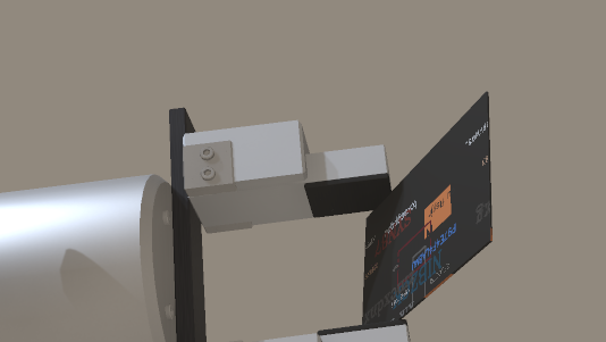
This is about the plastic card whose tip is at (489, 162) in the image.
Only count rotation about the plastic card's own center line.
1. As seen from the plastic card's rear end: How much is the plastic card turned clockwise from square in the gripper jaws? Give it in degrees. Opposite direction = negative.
-8
